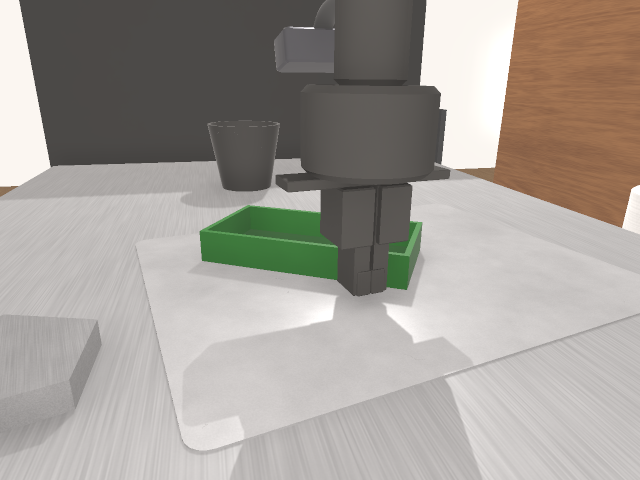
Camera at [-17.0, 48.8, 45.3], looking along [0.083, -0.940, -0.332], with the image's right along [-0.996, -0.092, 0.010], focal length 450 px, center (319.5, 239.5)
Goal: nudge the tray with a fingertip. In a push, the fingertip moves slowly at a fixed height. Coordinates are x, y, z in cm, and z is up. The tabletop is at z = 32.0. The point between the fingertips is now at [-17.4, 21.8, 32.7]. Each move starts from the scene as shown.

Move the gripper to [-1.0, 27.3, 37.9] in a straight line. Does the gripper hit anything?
No

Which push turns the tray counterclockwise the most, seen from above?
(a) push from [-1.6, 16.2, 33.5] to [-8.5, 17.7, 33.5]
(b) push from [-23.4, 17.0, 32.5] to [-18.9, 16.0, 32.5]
(a)

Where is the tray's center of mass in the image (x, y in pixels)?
[315, 246]

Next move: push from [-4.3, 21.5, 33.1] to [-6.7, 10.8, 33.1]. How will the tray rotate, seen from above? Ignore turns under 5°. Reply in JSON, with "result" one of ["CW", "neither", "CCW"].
{"result": "CW"}

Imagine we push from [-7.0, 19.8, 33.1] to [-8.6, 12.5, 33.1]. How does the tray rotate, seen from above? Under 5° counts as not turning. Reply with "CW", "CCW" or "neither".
CW

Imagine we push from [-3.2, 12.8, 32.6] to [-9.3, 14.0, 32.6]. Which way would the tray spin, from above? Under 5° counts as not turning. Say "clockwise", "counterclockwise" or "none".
none

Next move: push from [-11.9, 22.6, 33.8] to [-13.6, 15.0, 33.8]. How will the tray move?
It slides along with almost no turn.

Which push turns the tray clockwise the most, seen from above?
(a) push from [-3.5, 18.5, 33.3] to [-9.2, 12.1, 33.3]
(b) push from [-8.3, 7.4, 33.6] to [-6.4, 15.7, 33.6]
(a)

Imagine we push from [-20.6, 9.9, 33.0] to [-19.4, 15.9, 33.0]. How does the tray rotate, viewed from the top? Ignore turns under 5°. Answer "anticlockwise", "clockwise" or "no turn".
clockwise
